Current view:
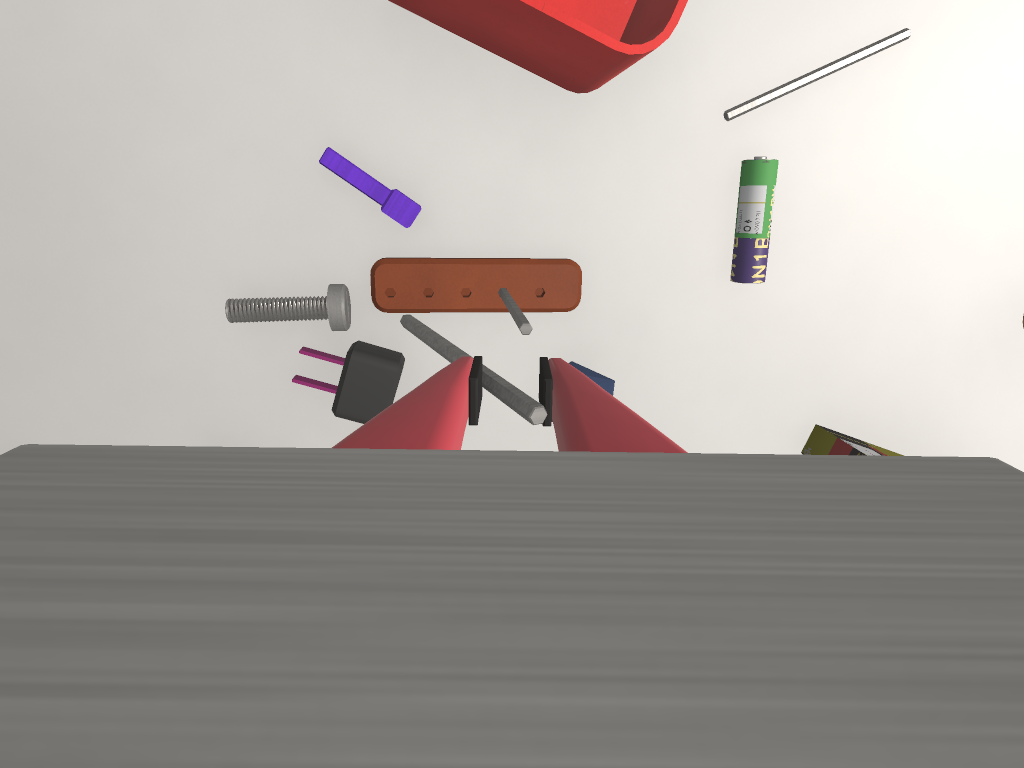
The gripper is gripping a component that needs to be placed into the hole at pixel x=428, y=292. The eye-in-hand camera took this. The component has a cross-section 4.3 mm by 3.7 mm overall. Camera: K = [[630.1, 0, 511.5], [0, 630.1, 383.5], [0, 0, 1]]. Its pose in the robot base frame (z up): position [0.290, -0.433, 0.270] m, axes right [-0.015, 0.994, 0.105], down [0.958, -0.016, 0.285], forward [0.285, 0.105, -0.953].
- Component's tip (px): x=406, y=320
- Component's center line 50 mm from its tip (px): x=474, y=369
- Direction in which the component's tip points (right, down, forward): [-0.46, -0.31, 0.83]
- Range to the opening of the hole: 26.7 cm
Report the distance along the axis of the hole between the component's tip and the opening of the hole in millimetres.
Unclear from nearly end-on: about 64 to 92 mm. A look from the side would settle it.
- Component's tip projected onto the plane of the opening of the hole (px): x=416, y=286
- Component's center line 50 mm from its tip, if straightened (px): x=394, y=362
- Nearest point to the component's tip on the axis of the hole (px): x=423, y=329
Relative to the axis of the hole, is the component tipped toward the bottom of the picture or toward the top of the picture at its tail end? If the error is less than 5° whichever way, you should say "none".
none
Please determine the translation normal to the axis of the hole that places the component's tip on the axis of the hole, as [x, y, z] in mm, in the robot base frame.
[2.6, 5.0, 0.0]
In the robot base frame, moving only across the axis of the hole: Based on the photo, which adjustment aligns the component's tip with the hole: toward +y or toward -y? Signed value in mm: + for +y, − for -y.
5.0
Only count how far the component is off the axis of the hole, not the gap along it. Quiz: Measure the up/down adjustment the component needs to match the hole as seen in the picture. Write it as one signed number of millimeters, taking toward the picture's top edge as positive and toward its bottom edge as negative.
-2.7 mm
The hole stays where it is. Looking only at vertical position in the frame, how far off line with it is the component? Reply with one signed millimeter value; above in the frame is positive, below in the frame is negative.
+2.7 mm
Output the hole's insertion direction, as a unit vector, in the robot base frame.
[0.00, 0.00, -1.00]
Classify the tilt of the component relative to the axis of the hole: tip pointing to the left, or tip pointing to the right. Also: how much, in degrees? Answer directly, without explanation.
Left, 21°
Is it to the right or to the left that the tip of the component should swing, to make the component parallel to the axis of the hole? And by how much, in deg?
Right, 21°
